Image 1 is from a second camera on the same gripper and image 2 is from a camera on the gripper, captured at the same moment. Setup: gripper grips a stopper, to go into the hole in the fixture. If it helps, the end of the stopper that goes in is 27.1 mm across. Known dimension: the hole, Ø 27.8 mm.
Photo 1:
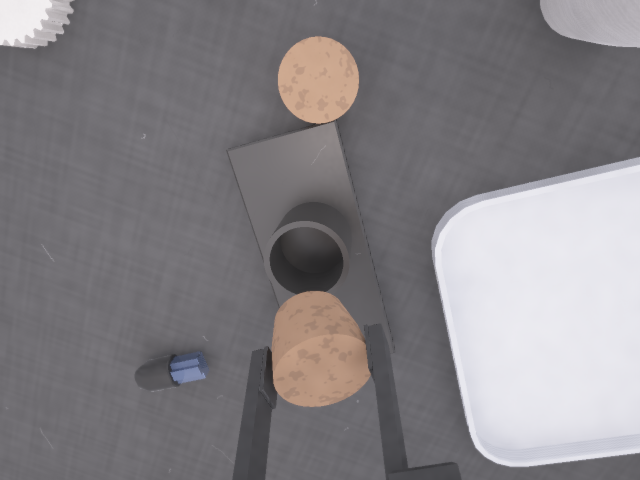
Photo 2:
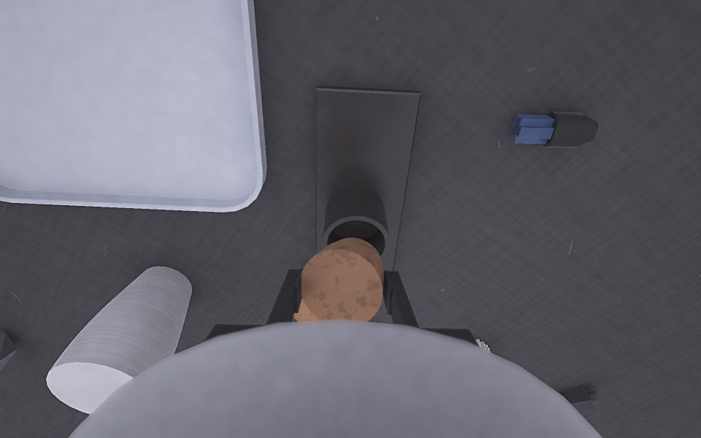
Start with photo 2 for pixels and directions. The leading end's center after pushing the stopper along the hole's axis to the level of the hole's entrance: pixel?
(352, 227)
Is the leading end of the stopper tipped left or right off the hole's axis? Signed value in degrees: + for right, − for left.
12
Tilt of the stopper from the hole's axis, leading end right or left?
Right
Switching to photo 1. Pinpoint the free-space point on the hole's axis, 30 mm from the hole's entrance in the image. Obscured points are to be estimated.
(293, 298)
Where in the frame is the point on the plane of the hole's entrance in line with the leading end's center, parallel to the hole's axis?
(318, 284)
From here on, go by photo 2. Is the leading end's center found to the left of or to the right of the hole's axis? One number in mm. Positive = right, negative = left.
-1.3
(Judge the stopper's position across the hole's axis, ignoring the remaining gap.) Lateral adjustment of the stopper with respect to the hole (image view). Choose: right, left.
Right
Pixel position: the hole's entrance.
(356, 244)
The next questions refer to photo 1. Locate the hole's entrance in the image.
(306, 262)
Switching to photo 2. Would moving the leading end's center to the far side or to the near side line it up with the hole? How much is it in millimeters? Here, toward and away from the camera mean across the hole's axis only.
Far side, 9.8 mm
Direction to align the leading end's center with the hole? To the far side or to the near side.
Far side
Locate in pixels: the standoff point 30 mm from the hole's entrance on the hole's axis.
(357, 289)
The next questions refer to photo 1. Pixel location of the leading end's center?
(309, 319)
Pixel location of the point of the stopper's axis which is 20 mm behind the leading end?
(322, 366)
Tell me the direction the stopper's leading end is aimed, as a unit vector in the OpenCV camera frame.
[-0.20, -0.52, 0.83]
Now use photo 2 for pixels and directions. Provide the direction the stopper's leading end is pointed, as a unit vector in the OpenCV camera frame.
[0.22, -0.25, 0.94]
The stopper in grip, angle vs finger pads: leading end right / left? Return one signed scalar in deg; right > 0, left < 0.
13
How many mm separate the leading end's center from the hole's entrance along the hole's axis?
26.6 mm
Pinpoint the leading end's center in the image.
(353, 265)
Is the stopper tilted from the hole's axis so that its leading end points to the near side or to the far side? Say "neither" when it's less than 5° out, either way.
Far side
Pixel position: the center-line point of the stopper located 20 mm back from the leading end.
(341, 286)
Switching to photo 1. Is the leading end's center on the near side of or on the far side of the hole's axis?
Far side
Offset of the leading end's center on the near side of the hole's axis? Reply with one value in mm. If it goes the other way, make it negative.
-7.3
